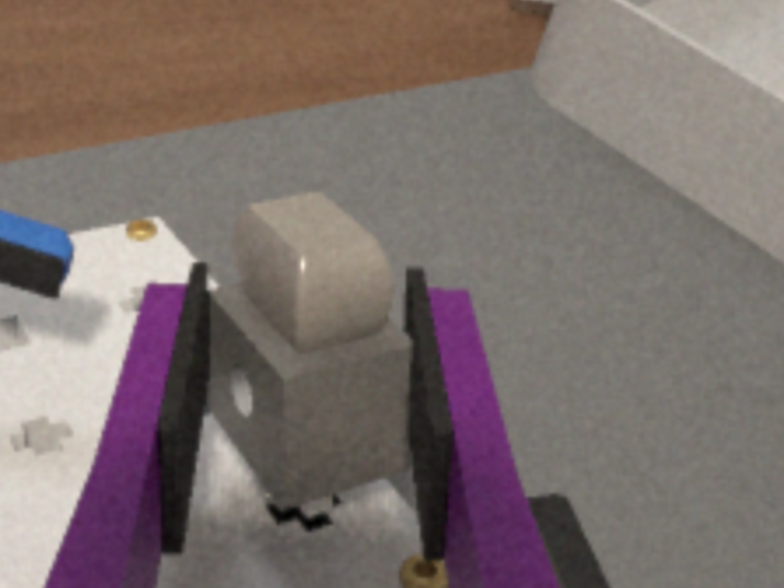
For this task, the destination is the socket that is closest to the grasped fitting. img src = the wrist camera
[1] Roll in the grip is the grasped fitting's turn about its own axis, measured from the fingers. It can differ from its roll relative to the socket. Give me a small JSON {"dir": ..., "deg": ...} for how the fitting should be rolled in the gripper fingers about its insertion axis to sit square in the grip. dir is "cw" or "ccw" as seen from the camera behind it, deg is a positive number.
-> {"dir": "cw", "deg": 27.6}
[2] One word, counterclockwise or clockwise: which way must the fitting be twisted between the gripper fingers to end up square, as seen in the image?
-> clockwise
